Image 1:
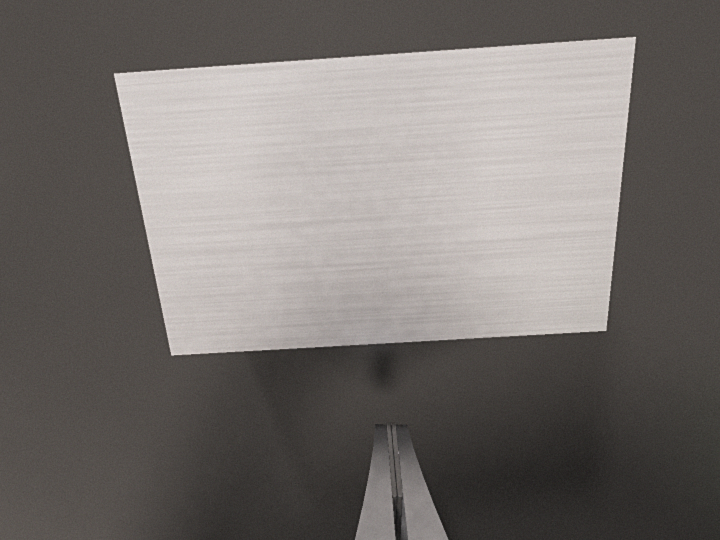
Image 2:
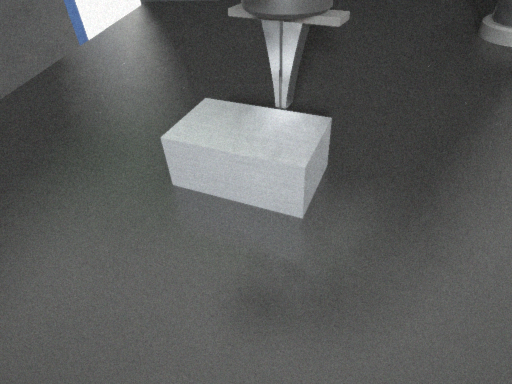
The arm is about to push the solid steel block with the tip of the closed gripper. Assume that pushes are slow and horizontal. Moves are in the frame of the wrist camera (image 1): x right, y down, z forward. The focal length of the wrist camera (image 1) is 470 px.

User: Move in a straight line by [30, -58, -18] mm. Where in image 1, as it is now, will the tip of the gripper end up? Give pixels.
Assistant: [505, 253]

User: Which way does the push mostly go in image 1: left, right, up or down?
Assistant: up

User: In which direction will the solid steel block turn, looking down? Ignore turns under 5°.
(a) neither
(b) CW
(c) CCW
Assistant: c

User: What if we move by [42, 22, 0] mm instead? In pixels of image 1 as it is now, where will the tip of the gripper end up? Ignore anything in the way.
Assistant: [527, 515]
